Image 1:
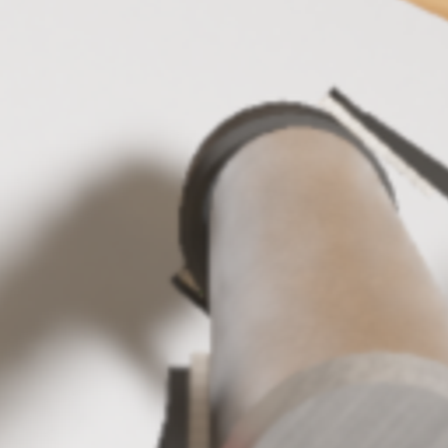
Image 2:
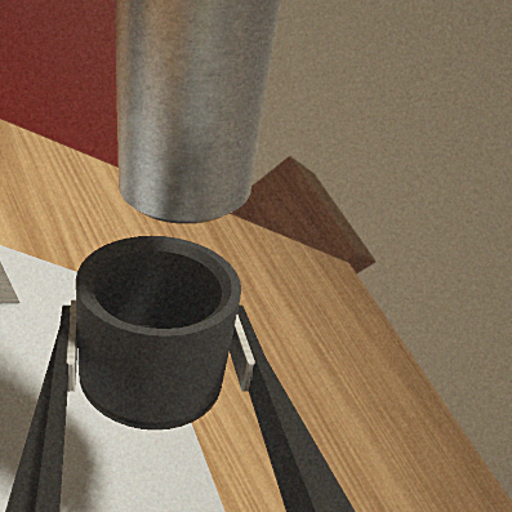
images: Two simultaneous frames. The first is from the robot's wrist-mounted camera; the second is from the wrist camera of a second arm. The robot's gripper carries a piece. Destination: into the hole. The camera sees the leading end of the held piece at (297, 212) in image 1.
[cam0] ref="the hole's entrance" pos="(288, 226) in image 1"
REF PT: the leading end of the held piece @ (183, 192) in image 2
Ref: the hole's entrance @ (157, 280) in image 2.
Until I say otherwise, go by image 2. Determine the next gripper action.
Tilt the piece's rear end 2° right and 3° away from the camera, pivoting on its tip. Move the piece 4.0 mm left and 4.0 mm toward the camera. Then slide it straight in.
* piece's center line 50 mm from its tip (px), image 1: (316, 289)
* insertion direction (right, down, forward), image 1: [0.02, -0.28, 0.96]
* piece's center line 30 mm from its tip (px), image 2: (192, 50)
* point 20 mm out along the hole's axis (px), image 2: (163, 207)
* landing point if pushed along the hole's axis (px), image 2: (175, 271)
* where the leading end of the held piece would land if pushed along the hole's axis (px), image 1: (290, 195)
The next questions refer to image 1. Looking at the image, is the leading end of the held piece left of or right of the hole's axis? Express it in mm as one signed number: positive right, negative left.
0.3
